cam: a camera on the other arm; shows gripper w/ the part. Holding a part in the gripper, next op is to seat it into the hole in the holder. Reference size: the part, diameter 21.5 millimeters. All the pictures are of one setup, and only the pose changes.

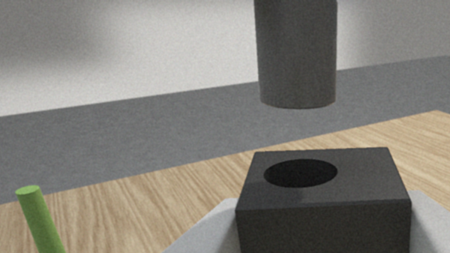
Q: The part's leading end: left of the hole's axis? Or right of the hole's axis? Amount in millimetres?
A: right, 0.7 mm
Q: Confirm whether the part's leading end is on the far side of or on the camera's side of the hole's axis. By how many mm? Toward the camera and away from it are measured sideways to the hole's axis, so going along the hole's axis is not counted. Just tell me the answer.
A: far side, 2.7 mm

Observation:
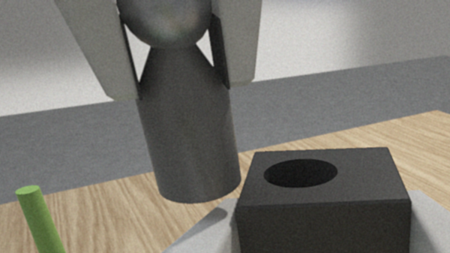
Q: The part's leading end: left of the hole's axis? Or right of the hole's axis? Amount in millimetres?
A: left, 27.8 mm
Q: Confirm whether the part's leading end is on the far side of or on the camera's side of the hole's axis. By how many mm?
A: camera's side, 6.1 mm

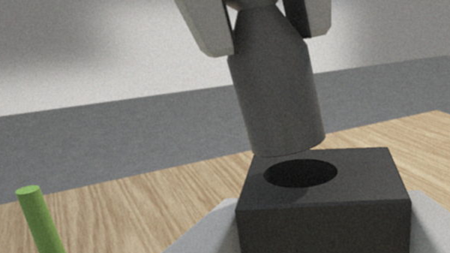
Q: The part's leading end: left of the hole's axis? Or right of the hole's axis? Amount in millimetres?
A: left, 2.7 mm
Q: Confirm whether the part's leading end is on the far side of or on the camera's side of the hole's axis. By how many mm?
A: camera's side, 0.9 mm

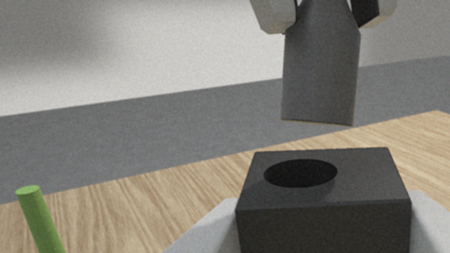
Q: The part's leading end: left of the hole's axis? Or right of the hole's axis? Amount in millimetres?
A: right, 5.5 mm
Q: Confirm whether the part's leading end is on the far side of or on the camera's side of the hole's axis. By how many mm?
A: far side, 2.5 mm

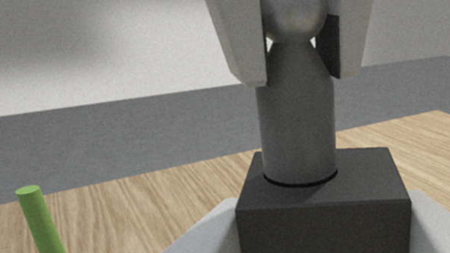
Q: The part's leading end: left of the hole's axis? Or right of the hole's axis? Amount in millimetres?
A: 0.0 mm
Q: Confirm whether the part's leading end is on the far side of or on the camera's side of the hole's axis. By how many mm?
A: 0.0 mm
